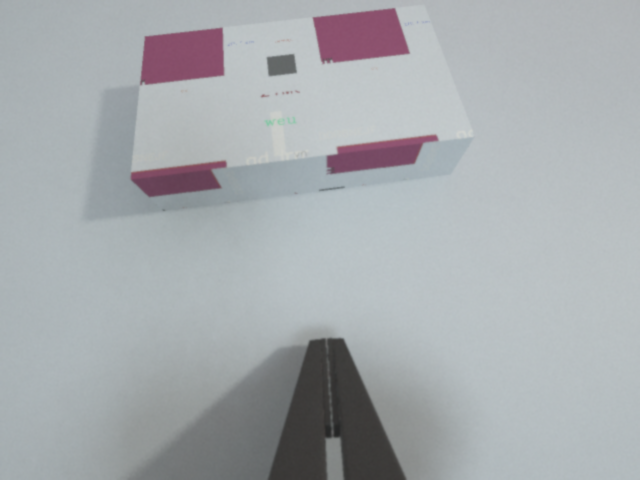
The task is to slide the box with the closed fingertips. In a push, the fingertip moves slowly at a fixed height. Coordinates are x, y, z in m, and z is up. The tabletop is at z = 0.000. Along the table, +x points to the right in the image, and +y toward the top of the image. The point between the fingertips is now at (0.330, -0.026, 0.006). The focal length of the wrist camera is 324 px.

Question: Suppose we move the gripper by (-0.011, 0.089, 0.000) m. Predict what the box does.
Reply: It slides along with almost no turn.
